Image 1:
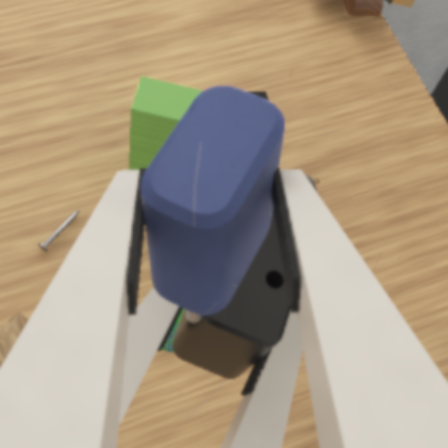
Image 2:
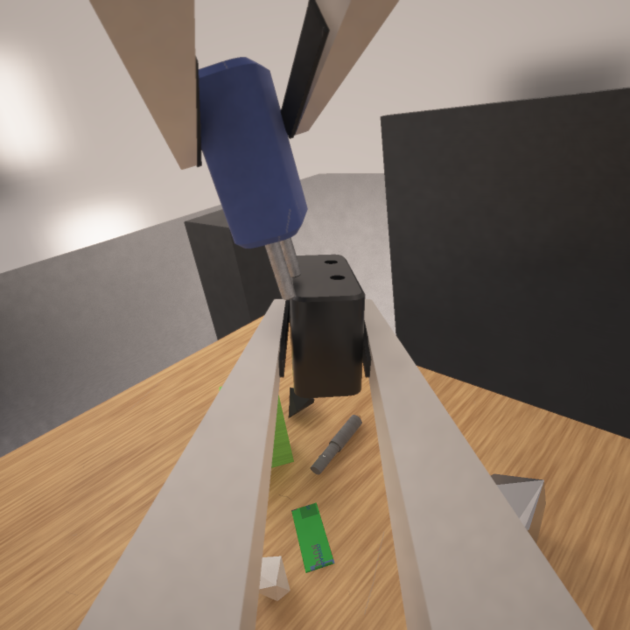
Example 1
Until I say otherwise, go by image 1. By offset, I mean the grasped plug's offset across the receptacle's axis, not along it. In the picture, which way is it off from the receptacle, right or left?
left
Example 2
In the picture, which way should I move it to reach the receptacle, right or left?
right
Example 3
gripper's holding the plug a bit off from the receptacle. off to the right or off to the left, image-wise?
to the left
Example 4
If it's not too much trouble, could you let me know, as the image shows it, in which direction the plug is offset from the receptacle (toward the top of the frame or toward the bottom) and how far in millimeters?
Toward the bottom of the frame, 12.9 mm
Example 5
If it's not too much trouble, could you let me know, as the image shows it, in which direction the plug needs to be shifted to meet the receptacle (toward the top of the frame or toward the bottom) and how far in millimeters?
Toward the top of the frame, 12.9 mm
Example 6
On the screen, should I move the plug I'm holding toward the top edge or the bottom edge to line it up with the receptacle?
top
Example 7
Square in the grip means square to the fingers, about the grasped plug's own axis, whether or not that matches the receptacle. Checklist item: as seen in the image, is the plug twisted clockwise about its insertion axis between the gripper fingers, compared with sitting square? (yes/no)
Yes
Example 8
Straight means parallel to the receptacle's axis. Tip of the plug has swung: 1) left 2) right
2
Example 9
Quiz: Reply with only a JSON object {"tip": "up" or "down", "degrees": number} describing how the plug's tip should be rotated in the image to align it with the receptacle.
{"tip": "up", "degrees": 5}
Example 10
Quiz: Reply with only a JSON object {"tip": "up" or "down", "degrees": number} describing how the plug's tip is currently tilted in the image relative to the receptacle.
{"tip": "down", "degrees": 5}
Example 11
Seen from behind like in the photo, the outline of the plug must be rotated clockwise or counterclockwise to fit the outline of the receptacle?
counterclockwise
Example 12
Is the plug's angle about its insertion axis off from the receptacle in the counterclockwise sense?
No.
